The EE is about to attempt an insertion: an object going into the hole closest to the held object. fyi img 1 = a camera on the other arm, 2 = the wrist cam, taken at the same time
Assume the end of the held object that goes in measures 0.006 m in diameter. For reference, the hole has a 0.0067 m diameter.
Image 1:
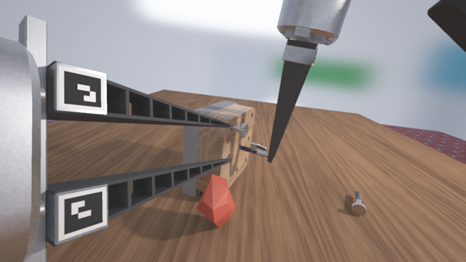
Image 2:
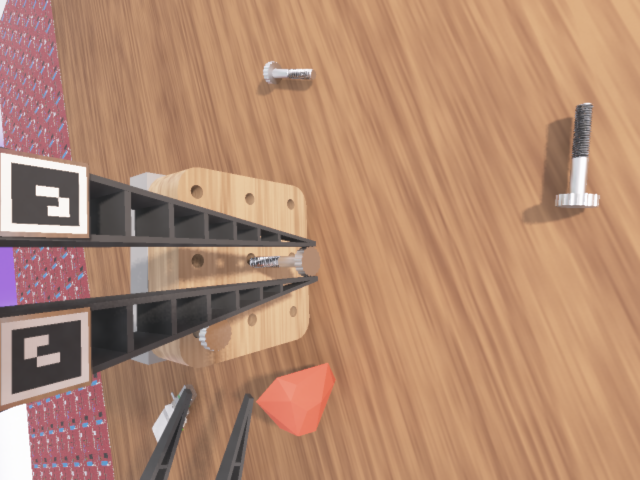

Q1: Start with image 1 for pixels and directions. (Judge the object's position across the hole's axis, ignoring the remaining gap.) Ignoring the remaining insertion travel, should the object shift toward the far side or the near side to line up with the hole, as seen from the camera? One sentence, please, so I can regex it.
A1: It should shift toward the far side.
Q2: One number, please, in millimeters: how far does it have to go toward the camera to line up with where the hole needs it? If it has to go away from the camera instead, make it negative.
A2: -1.6 mm
